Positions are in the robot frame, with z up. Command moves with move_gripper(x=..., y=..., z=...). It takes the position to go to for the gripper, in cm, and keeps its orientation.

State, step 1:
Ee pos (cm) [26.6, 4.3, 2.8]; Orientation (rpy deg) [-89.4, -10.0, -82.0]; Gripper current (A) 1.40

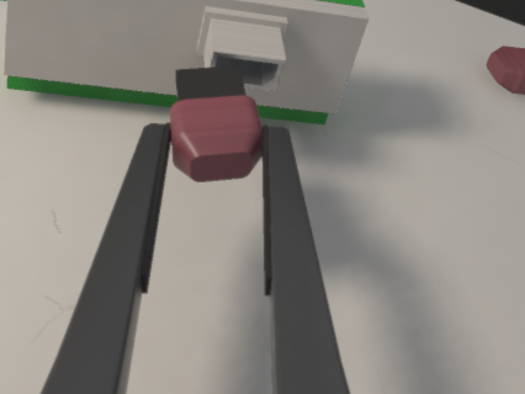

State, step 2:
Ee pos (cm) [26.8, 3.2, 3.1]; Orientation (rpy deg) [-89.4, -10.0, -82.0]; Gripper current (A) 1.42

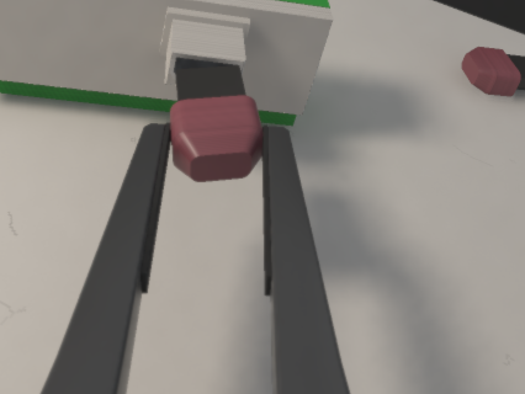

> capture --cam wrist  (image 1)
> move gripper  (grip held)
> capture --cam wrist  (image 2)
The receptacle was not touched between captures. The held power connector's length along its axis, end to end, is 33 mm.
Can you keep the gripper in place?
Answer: move_gripper(x=26.8, y=3.2, z=3.1)
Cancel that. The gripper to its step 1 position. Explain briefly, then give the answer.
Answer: Now at [26.8, 3.2, 3.1]
Move by [-0.2, 1.1, -0.3]
x: 26.8 - 0.2 = 26.6
y: 3.2 + 1.1 = 4.3
z: 3.1 - 0.3 = 2.8
Final answer: move_gripper(x=26.6, y=4.3, z=2.8)
